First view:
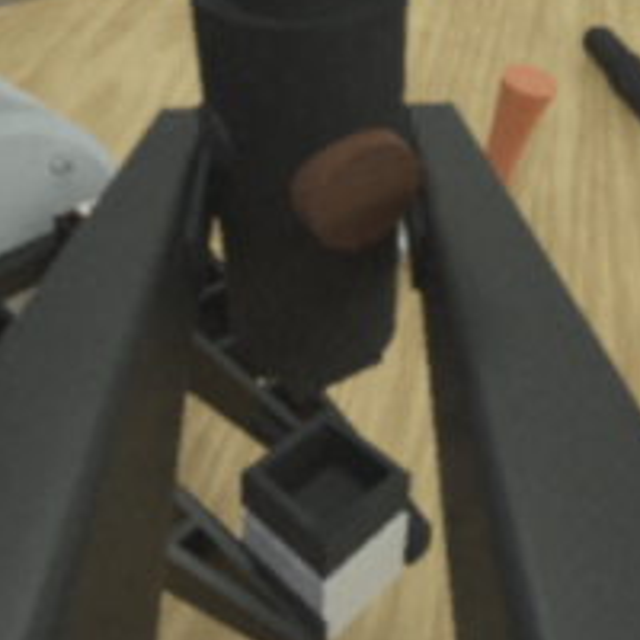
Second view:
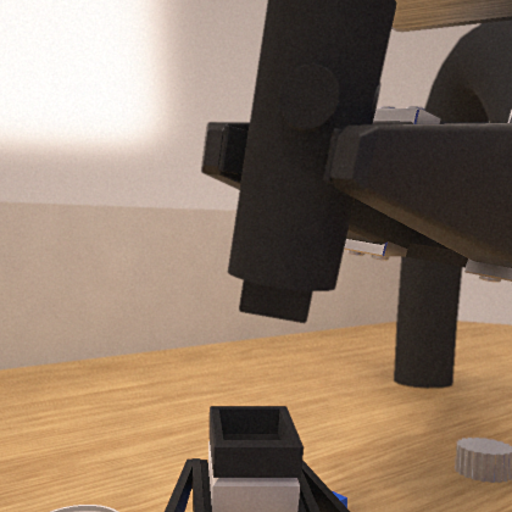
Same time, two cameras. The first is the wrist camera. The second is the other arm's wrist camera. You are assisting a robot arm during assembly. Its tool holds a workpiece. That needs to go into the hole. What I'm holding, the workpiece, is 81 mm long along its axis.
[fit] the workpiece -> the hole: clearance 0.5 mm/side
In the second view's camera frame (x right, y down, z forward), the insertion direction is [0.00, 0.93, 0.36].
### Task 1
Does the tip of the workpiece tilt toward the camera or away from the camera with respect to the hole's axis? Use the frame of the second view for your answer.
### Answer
toward
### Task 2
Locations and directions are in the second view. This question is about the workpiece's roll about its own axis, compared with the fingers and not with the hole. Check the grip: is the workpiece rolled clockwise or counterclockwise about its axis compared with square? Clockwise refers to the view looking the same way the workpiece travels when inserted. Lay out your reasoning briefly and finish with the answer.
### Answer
Across its tip, its midline runs from (244, 306) to (305, 316)
Square in the fingers, that would run from (250, 303) to (301, 319)
So it's rolled about 29° counterclockwise
Final answer: counterclockwise
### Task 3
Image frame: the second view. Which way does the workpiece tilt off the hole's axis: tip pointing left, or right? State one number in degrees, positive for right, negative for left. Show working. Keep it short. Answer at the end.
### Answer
Tip at (275, 311)
30 mm back along its center line: (306, 138)
If it were straight, that would be at (286, 136)
The difference has a component of 20.0 px right
At about 6.11 px/mm, that's 20.0 / 6.11 = 3.3 mm
Its rear end leans asin(3.3 / 30) = 6° that way, so its tip points left
Final answer: -6
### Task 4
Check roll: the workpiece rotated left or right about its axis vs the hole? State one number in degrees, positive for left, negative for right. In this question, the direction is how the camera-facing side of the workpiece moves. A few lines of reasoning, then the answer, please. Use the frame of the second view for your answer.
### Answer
Across its tip, its midline runs from (244, 306) to (305, 316)
Matched to the hole, that would run from (244, 307) to (305, 314)
So it's rolled about 15° left
Final answer: 15
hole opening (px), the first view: (326, 471)
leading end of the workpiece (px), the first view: (315, 351)
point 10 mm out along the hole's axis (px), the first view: (328, 419)
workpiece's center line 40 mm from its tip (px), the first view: (303, 69)
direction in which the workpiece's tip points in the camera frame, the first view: [0.01, 0.80, 0.60]
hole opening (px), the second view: (253, 423)
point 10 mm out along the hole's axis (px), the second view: (255, 378)
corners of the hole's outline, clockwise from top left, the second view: (218, 409), (279, 409), (291, 440), (223, 440)
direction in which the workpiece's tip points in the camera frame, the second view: [-0.12, 0.94, 0.31]
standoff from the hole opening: 23.7 mm
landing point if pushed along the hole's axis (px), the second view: (267, 423)
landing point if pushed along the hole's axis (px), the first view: (311, 482)
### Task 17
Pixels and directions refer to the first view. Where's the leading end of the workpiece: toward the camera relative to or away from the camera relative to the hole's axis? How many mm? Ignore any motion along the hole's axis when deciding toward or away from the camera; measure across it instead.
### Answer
toward, 2.0 mm
